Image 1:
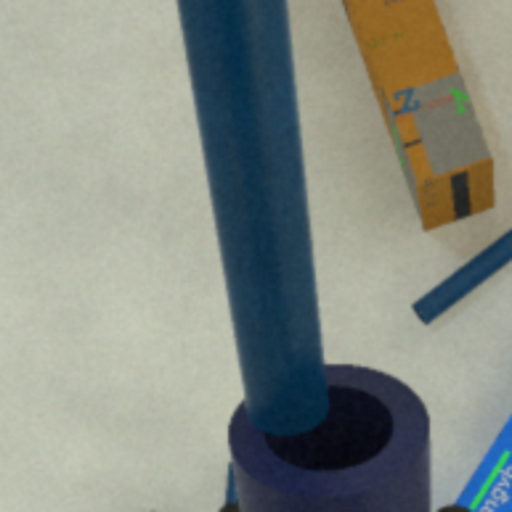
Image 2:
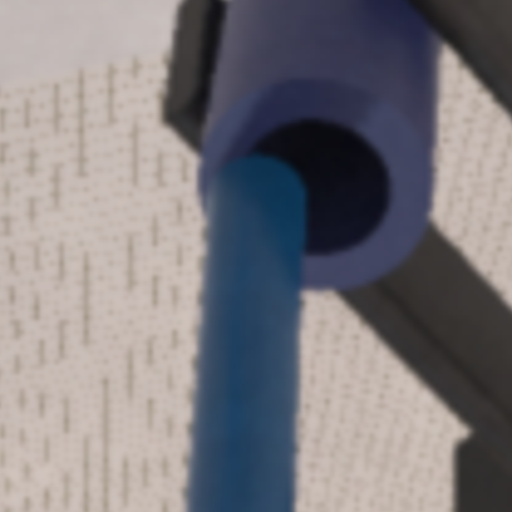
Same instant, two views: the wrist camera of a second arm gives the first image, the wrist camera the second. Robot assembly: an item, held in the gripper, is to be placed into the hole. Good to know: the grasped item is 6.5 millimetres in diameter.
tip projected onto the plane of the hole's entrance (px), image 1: [288, 409]
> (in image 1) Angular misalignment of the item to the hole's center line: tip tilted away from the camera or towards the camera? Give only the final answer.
away
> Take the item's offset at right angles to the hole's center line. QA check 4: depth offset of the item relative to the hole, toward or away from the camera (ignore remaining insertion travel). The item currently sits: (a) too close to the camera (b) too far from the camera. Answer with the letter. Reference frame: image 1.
b
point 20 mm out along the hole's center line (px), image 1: [307, 199]
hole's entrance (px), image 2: [315, 188]
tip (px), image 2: [256, 198]
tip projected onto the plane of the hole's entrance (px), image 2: [257, 195]
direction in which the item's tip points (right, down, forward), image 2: [0.00, -0.76, 0.65]
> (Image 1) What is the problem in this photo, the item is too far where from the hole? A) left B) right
A
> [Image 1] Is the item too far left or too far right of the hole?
left
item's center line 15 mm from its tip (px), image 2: [249, 336]
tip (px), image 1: [287, 406]
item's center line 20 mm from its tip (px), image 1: [258, 190]
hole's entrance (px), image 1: [329, 427]
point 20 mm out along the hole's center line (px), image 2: [294, 362]
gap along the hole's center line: 0.4 mm
